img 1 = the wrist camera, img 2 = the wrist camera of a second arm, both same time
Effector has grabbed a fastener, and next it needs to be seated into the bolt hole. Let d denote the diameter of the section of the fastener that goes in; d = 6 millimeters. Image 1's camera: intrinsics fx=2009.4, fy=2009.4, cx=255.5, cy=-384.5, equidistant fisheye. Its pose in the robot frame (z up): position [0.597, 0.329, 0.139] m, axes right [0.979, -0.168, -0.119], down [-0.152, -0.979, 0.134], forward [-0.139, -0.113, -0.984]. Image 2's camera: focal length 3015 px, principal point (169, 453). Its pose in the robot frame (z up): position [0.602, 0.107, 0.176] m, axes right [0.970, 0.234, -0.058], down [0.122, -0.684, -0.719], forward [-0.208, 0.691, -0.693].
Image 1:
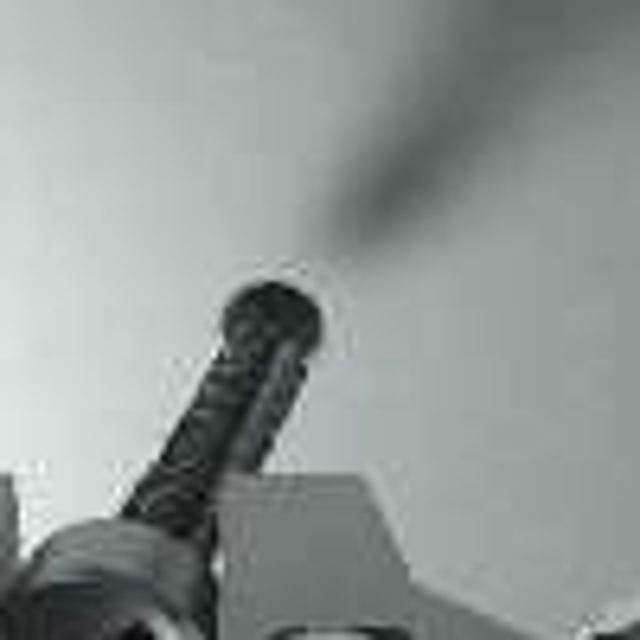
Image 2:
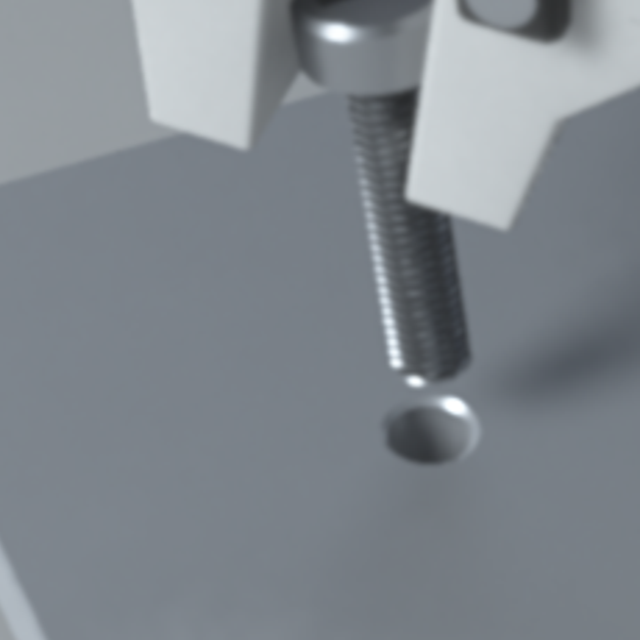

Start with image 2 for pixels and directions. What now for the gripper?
Tilt the fastener's tail end 7° right and 3° to the near side, pivoting on its tip. Move the fastener 0.7 mm to the near side. Then push it straight in.
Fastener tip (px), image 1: (262, 363)
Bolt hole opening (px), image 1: (274, 327)
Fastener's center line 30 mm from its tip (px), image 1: (115, 630)
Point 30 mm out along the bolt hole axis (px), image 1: (211, 582)
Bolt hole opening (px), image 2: (430, 430)
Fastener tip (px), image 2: (432, 361)
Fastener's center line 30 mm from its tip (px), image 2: (377, 20)
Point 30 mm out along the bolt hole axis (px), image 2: (430, 110)
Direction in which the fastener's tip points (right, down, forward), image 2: [0.18, 0.74, 0.64]
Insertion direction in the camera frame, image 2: [0.06, 0.72, 0.69]
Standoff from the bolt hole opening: 6.3 mm
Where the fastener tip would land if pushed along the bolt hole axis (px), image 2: (432, 423)
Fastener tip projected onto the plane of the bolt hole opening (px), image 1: (273, 318)

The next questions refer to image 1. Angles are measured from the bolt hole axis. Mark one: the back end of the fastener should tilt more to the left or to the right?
right

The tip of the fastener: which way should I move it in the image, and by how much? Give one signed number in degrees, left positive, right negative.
7°
